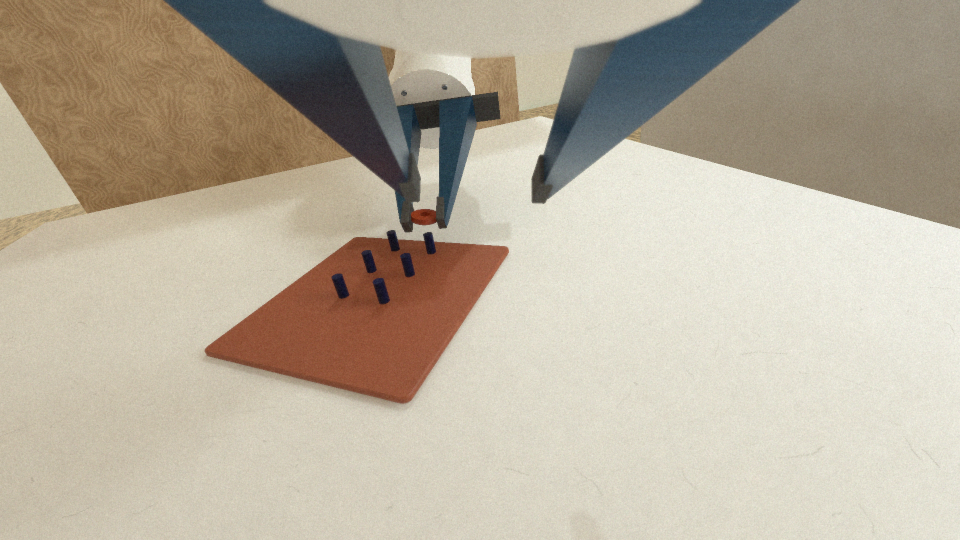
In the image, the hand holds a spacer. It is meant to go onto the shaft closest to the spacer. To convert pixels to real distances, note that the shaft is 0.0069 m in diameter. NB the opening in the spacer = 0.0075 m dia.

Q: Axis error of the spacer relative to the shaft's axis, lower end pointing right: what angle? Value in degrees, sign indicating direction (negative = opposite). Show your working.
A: Lower end at (424, 219)
10 mm back along its center line: (424, 206)
If it were straight, that would be at (422, 206)
The difference has a component of 2.3 px right
At about 1.45 px/mm, that's 2.3 / 1.45 = 1.6 mm
Its top leans asin(1.6 / 10) = 9° that way, so its lower end points left
So: -9
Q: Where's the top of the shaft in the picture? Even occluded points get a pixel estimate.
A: (427, 234)
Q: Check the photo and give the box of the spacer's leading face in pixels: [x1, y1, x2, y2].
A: [411, 214, 438, 225]
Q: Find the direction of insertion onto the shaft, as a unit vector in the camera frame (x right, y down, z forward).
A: [0.13, 0.86, 0.50]
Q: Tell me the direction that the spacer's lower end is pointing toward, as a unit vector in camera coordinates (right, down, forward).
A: [-0.03, 0.86, 0.51]
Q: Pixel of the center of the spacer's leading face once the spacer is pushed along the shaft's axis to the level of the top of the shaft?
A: (427, 234)
